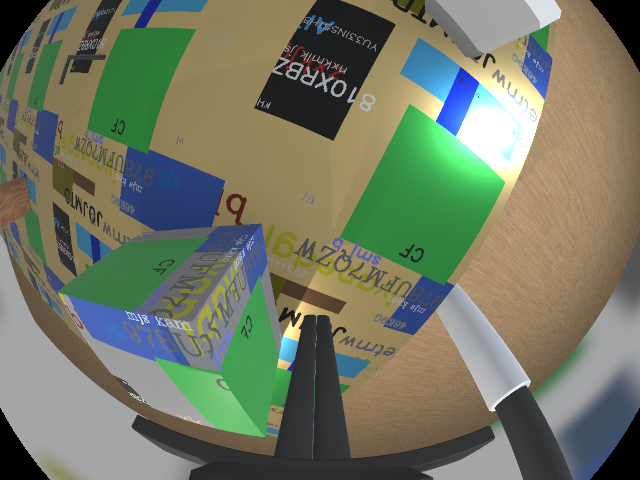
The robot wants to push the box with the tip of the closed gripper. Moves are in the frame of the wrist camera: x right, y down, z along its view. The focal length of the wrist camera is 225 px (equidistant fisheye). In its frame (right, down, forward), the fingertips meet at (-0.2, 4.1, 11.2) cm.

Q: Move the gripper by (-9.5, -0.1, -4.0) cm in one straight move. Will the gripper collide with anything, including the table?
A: Yes.

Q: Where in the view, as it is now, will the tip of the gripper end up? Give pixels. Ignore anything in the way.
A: (118, 322)

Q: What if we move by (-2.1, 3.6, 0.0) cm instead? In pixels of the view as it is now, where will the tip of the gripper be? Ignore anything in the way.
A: (280, 373)

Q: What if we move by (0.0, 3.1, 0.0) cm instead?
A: (317, 368)

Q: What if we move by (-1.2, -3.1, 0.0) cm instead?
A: (293, 259)
